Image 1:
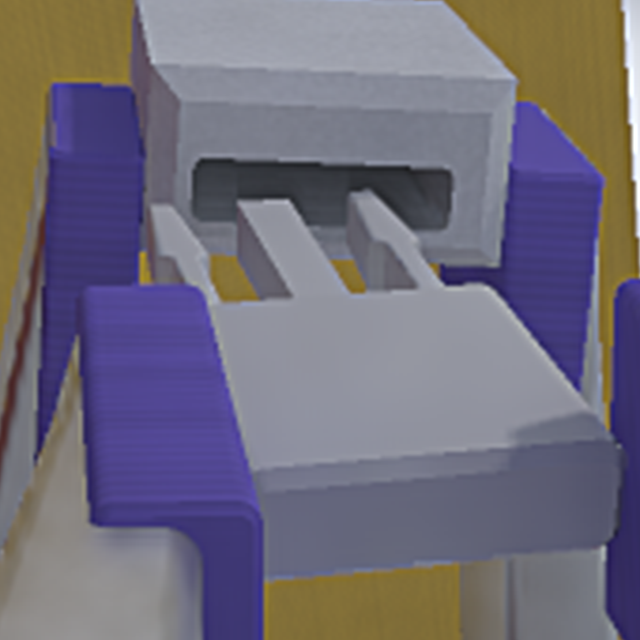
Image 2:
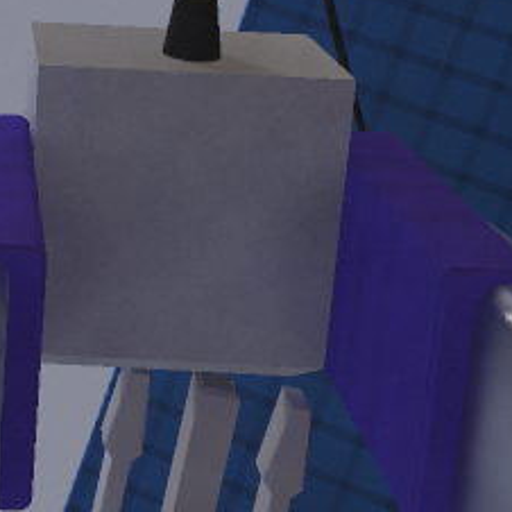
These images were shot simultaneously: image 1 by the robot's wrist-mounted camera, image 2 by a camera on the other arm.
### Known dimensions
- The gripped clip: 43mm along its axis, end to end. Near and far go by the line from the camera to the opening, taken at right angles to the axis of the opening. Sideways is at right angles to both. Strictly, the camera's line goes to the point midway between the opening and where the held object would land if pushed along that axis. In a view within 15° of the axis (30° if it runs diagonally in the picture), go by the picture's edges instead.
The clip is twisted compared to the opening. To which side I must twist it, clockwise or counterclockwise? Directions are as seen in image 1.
Clockwise
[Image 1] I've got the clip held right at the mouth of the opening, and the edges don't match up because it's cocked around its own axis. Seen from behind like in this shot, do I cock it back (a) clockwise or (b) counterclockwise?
a
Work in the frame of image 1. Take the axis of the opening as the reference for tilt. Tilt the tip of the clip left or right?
Right
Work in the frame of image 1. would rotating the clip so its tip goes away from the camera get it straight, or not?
yes
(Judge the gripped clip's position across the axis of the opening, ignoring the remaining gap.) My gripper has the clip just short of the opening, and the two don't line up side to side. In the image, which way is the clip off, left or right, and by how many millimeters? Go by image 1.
Left, 5.7 mm
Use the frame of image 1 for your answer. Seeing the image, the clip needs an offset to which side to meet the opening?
The right
